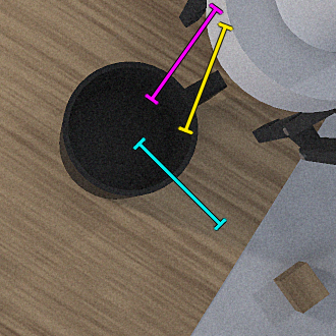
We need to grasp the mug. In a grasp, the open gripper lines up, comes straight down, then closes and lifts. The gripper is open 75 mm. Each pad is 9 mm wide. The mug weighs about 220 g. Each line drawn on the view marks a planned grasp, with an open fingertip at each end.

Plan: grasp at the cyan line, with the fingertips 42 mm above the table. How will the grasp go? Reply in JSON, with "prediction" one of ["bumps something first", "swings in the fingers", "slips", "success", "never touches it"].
{"prediction": "success"}
